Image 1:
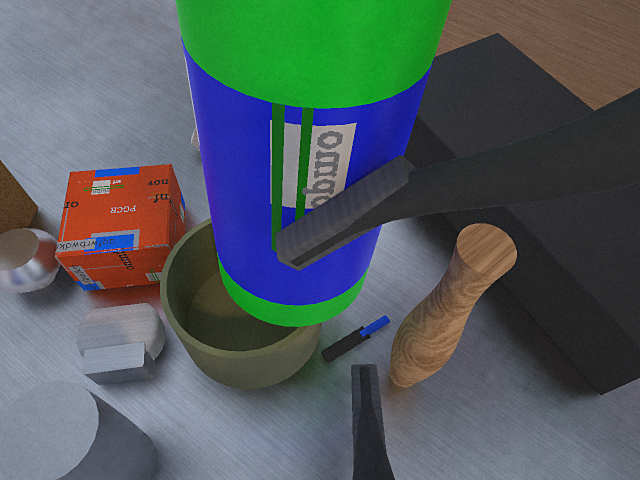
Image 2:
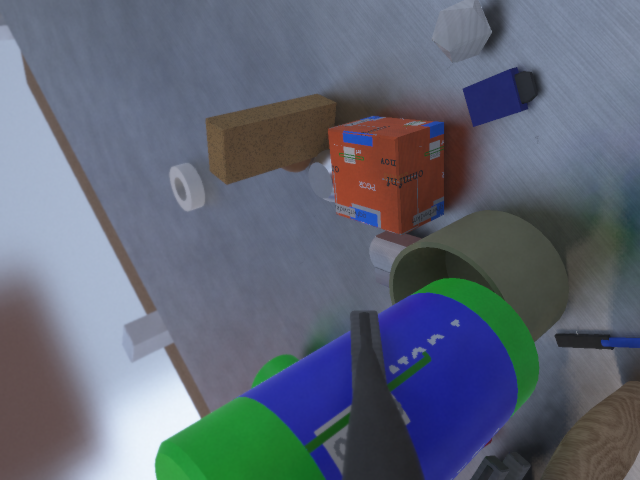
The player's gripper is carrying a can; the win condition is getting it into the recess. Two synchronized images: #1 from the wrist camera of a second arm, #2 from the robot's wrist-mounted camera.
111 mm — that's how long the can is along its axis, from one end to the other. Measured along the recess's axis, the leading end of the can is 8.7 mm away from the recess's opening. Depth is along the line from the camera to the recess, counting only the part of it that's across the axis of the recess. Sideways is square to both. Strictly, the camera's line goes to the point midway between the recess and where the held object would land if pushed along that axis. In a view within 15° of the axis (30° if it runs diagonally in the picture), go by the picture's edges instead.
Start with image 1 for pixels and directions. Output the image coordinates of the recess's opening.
(244, 277)
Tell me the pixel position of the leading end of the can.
(293, 262)
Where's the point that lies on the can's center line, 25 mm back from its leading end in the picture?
(296, 219)
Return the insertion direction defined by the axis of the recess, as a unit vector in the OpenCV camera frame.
[-0.04, 0.53, 0.85]
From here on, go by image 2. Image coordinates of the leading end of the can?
(471, 342)
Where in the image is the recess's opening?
(444, 311)
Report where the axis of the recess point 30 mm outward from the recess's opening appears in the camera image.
(394, 346)
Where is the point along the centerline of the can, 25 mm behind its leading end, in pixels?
(431, 373)
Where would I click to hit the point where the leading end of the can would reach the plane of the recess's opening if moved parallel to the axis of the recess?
(484, 331)
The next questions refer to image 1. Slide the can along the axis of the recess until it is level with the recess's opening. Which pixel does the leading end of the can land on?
(294, 273)
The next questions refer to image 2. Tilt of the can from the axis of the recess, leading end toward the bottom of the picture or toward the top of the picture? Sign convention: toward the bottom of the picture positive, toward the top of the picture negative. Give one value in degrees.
0.0
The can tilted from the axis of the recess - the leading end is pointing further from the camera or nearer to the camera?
Further
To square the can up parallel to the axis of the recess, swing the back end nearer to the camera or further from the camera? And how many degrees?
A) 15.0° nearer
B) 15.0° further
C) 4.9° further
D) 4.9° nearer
C
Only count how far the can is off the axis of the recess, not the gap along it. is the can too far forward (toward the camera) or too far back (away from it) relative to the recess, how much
too far forward, 11.0 mm
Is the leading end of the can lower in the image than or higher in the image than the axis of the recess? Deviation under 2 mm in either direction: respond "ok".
Lower
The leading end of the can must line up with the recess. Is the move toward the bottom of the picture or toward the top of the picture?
Up
